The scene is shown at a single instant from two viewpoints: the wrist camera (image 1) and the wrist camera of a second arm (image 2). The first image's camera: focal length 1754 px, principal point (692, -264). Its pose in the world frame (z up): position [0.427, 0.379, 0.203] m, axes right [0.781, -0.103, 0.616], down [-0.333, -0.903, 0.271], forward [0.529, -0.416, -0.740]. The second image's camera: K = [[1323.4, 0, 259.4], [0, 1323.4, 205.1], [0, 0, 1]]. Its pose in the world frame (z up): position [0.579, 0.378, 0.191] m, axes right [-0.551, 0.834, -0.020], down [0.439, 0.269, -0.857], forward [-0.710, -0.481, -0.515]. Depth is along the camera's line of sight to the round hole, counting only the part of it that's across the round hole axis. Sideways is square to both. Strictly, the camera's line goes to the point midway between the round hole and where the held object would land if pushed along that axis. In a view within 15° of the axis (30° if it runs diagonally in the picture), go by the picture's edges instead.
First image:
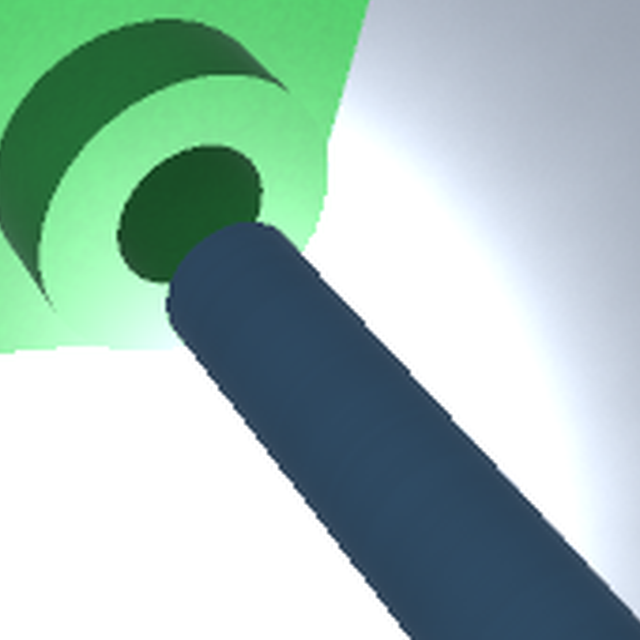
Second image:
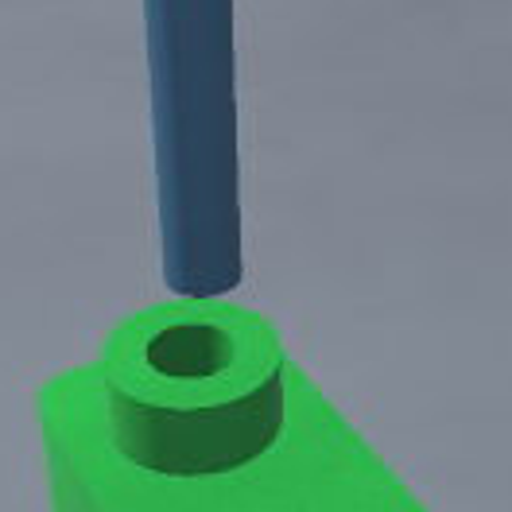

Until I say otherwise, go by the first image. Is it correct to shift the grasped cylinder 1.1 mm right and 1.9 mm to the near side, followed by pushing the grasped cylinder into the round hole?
No. That move goes the wrong way. Shift the grasped cylinder 1.1 mm right and 1.9 mm to the far side. Then push it straight in.

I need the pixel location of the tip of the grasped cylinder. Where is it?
(231, 284)

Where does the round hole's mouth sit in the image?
(191, 214)

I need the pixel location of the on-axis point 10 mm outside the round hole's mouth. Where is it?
(241, 272)

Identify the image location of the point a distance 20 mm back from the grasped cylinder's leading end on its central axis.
(350, 425)

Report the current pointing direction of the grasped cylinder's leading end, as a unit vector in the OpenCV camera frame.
[-0.62, -0.27, 0.74]

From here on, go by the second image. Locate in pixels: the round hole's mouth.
(191, 350)

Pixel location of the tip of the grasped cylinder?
(202, 275)

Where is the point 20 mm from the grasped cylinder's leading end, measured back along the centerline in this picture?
(195, 148)

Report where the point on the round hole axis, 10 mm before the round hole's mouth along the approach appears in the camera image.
(187, 292)

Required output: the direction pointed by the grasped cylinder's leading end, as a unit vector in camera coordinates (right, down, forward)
[0.02, 0.86, 0.51]

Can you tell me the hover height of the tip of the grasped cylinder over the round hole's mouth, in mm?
12.5

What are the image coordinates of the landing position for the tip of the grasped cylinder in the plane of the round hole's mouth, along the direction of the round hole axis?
(206, 347)

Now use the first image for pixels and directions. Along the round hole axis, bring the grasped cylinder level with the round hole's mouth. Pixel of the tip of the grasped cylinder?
(169, 210)
